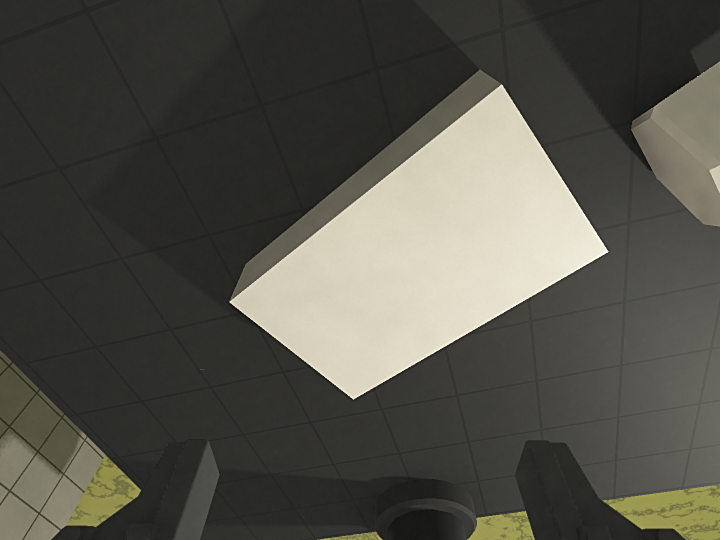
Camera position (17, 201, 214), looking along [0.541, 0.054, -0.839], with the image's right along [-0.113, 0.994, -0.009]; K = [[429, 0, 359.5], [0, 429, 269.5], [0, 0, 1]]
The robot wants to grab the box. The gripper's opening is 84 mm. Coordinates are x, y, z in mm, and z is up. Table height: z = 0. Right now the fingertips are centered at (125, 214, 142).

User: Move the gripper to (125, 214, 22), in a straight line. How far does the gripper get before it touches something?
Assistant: About 105 mm
